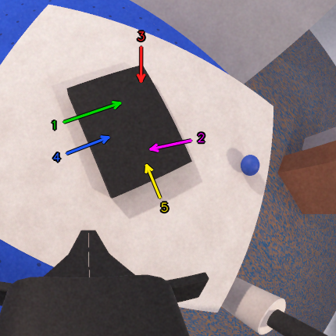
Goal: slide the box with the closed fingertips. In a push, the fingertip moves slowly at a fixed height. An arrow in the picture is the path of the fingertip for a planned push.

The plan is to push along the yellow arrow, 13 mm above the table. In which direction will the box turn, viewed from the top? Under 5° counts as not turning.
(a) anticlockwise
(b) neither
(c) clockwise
b
